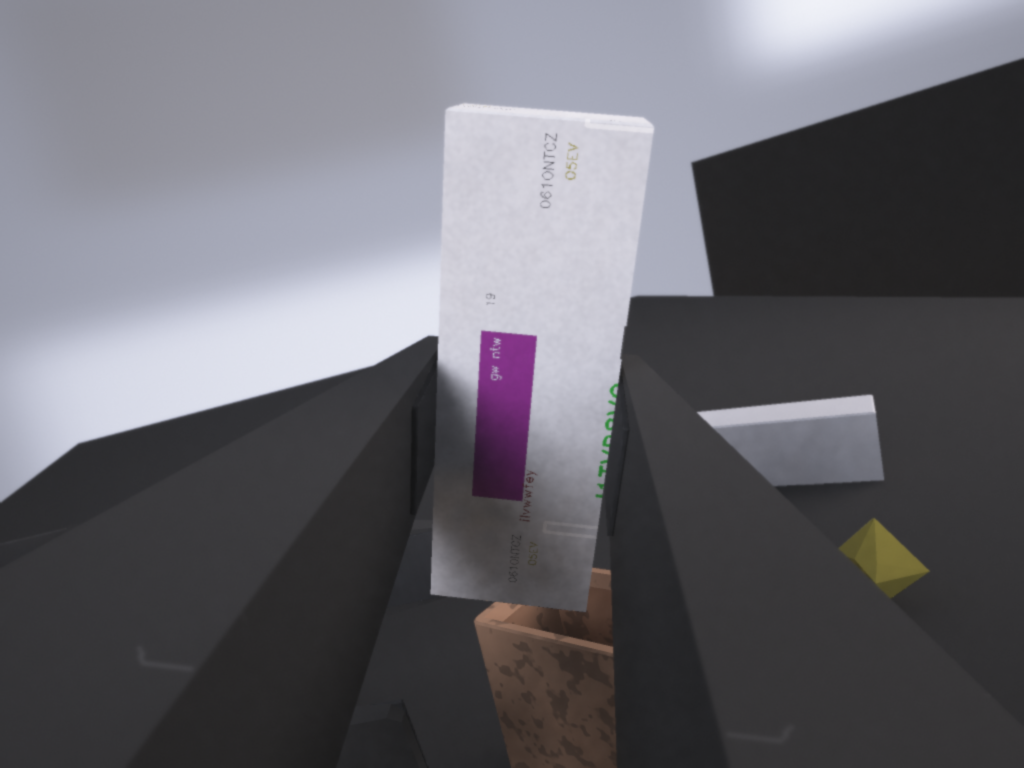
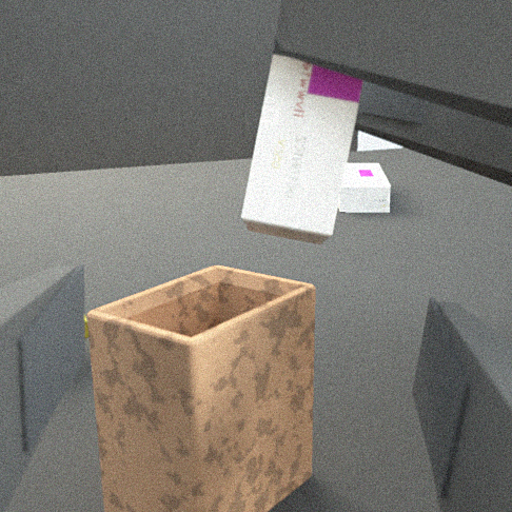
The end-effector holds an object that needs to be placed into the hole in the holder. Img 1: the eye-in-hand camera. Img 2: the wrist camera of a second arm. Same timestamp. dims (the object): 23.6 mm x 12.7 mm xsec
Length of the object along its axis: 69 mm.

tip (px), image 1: (511, 577)
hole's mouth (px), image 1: (583, 602)
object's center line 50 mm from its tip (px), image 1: (537, 270)
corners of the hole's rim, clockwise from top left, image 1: (498, 613), (549, 571), (672, 590), (625, 641)
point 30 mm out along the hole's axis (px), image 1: (548, 444)
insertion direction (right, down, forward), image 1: [0.22, 0.96, 0.19]
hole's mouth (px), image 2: (205, 298)
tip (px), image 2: (285, 233)
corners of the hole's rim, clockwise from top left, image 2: (115, 310), (218, 271), (289, 286), (189, 331)
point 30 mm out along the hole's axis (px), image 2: (200, 118)
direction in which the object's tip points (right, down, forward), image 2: [-0.19, 0.98, 0.06]
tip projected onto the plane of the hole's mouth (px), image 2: (284, 316)
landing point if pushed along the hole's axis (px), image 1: (529, 653)

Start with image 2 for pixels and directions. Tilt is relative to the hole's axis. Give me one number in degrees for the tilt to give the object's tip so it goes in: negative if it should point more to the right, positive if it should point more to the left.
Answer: -12°

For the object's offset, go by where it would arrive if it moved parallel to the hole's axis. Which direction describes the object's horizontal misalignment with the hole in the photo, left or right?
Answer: Right

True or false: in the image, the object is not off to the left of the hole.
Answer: True

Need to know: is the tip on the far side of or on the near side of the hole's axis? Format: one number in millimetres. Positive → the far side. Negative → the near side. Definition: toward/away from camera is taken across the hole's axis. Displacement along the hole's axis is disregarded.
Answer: -9.8

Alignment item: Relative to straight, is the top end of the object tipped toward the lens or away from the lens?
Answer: The top end is tipped 17° away from the lens.

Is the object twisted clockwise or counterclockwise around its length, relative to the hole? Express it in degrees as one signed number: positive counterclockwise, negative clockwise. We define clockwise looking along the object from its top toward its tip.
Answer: 33

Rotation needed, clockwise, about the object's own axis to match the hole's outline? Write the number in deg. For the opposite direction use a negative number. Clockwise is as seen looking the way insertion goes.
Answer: 33
